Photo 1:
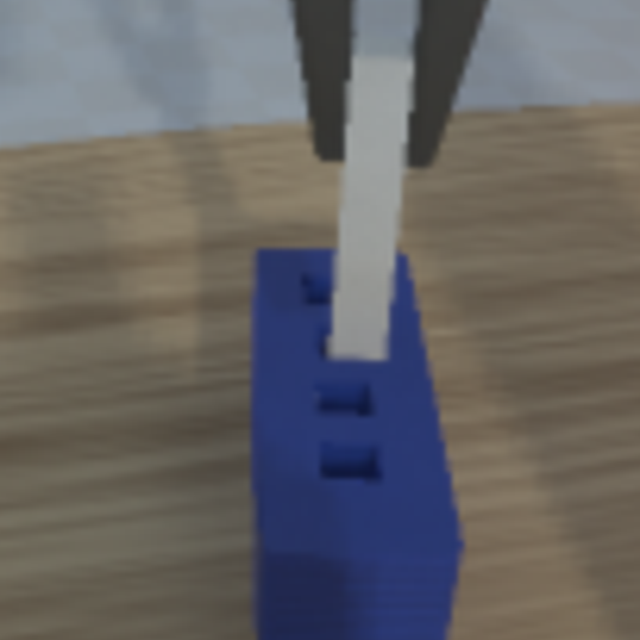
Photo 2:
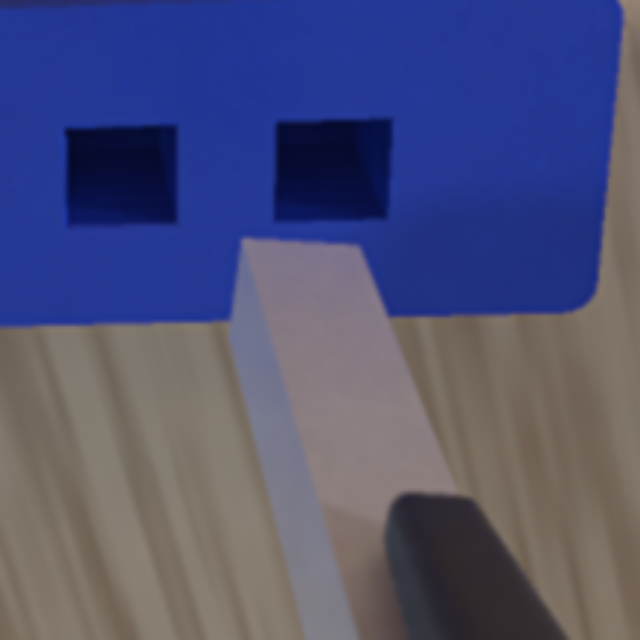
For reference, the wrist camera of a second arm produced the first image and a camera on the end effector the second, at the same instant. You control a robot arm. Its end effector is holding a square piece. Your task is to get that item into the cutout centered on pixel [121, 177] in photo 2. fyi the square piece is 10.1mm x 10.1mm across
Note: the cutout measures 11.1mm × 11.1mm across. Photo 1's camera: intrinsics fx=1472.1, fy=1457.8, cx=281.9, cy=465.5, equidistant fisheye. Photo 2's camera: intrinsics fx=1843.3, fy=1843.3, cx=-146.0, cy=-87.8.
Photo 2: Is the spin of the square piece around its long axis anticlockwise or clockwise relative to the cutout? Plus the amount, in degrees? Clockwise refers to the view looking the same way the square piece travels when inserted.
6° clockwise
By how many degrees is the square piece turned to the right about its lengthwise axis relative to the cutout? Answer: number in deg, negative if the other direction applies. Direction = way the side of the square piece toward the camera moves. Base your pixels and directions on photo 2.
+6
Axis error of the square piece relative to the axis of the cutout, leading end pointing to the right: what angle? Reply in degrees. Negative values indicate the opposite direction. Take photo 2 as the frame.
0
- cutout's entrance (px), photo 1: [343, 397]
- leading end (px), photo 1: [357, 345]
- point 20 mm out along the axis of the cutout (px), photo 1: [350, 314]
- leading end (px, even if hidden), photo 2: [292, 288]
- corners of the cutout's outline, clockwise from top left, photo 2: [64, 129], [177, 125], [177, 224], [66, 227]
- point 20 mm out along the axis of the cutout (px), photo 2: [141, 286]
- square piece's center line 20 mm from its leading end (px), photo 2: [337, 428]
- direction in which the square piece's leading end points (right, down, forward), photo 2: [0.05, -0.36, 0.93]
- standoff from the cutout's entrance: 21.5 mm
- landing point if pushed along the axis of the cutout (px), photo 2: [253, 170]
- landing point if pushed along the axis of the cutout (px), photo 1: [349, 436]
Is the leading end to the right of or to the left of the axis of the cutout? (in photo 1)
right
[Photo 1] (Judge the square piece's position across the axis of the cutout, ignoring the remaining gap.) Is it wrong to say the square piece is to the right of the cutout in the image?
No
